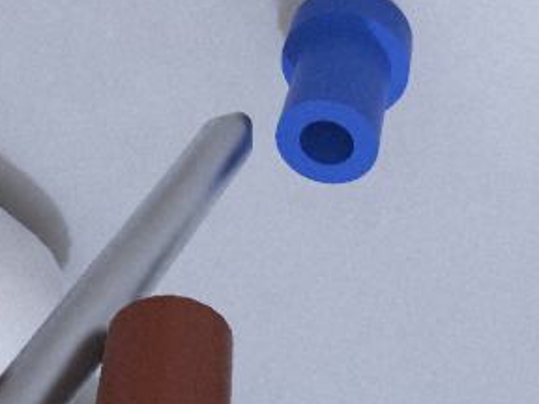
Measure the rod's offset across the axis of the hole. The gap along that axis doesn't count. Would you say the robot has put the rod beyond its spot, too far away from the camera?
No
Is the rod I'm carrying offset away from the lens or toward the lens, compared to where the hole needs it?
It's offset toward the lens.
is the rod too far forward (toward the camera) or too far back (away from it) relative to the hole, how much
too far forward, 1.0 mm
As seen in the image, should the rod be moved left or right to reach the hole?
Right
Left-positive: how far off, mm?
8.8 mm
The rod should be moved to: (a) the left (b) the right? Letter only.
b
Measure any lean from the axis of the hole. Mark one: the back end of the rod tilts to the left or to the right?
left
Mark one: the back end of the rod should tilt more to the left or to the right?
right
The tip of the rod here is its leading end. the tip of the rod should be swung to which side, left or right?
left
